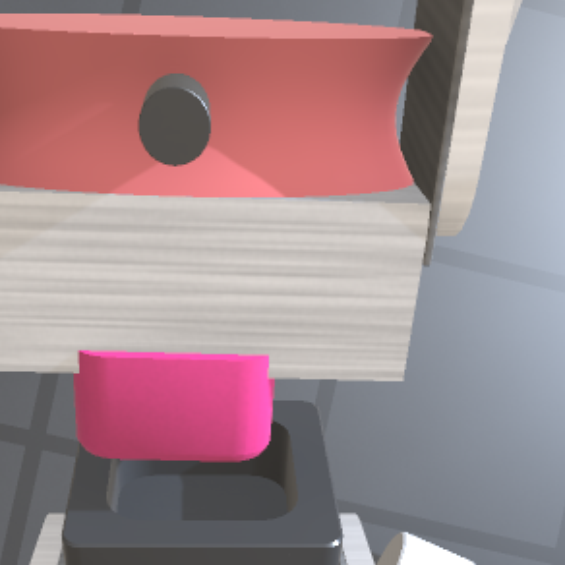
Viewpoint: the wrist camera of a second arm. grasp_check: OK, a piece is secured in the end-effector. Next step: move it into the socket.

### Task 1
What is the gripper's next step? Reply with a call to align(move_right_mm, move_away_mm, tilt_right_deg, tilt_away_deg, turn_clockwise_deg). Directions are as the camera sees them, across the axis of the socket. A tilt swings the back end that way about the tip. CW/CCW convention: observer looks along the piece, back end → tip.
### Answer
align(4.0, 1.0, -2, -5, 0)
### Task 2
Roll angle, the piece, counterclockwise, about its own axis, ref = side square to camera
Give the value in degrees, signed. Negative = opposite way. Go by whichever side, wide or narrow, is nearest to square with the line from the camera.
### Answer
-1
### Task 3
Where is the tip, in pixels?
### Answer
x=174, y=418
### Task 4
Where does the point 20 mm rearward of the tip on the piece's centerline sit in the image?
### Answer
x=176, y=278
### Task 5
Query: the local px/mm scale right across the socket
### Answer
6.7
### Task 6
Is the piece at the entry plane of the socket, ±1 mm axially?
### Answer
no
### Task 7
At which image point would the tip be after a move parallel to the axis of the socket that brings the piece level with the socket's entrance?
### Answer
x=175, y=468
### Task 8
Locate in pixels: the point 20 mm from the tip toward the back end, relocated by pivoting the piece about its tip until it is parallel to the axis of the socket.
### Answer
x=171, y=283
